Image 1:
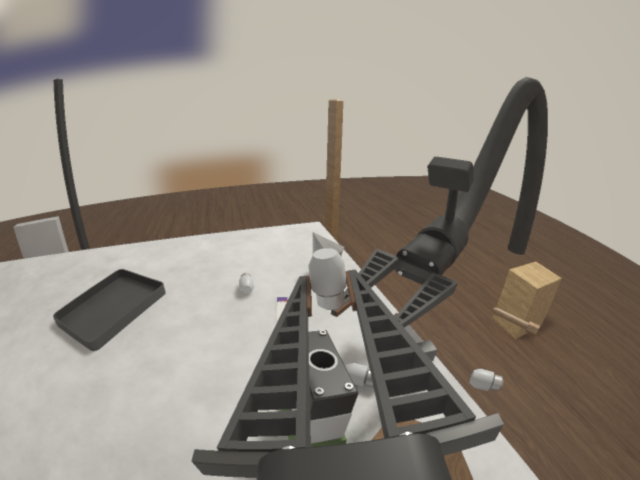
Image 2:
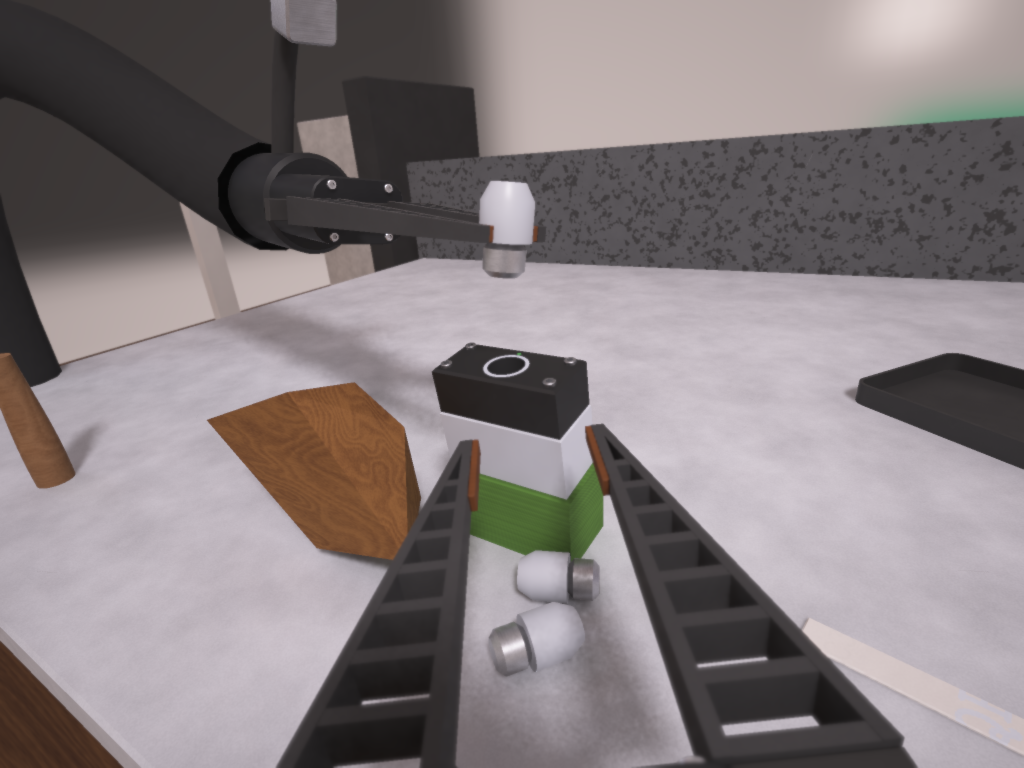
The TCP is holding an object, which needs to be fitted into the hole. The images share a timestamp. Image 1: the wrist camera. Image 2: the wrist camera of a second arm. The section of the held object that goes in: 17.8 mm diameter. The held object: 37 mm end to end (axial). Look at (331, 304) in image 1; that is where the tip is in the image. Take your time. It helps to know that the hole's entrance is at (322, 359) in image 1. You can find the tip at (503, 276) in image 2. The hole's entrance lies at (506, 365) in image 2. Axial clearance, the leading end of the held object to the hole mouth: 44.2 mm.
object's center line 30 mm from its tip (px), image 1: (326, 263)
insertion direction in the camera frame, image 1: [-0.13, 0.91, 0.40]
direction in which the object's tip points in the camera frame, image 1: [0.12, 0.91, 0.40]
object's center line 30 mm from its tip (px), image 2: (507, 200)
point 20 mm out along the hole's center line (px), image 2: (500, 326)
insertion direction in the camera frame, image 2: [0.13, 0.86, 0.49]
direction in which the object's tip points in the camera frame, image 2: [-0.07, 0.94, 0.34]
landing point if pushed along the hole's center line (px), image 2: (516, 368)
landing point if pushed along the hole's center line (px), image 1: (321, 353)
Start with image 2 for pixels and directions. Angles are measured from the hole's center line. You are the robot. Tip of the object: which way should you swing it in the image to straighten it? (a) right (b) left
a
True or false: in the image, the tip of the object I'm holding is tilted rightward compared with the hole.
False
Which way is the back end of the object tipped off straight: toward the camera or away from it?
The back end is tipped away from the camera.
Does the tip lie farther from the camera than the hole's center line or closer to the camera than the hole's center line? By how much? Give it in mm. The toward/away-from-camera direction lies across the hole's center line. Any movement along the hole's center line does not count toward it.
closer, 5 mm
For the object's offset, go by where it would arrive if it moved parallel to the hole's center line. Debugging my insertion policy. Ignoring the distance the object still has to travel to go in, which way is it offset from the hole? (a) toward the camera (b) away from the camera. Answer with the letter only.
a
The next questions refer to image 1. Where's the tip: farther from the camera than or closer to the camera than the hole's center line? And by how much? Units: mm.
farther, 6 mm
